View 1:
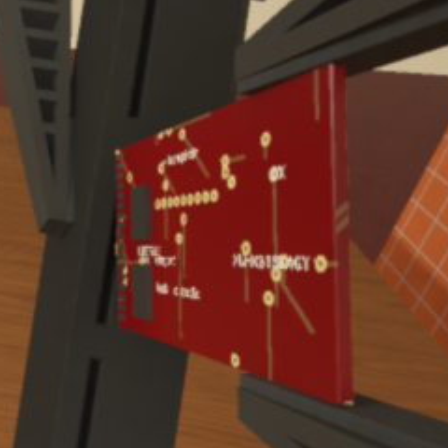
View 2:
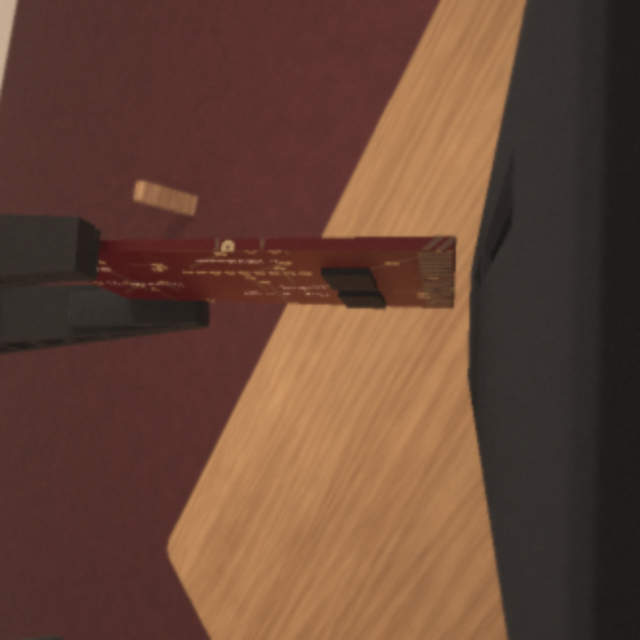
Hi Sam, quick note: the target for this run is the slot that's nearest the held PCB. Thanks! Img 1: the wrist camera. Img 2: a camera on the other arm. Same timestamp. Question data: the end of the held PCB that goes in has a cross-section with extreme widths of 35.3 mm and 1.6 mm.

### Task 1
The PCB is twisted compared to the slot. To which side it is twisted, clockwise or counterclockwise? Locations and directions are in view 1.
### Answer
Counterclockwise
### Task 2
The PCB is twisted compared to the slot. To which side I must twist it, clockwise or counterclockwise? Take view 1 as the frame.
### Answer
Clockwise
